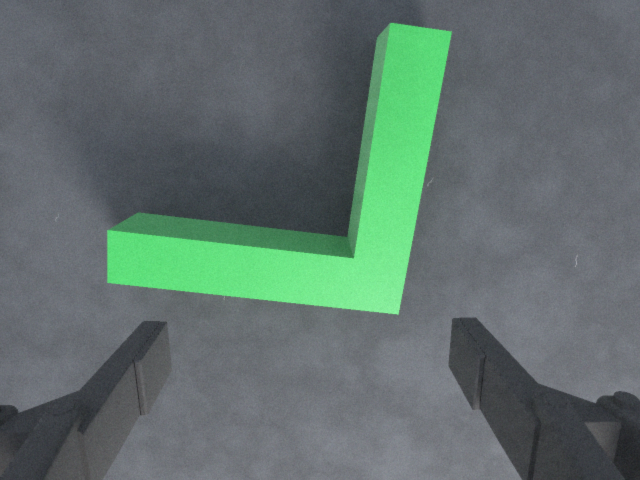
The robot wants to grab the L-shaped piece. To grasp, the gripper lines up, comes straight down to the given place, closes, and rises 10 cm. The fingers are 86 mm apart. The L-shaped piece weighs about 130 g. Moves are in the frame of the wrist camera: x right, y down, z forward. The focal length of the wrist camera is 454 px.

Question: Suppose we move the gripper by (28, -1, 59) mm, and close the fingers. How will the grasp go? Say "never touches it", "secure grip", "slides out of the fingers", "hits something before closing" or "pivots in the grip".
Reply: slides out of the fingers
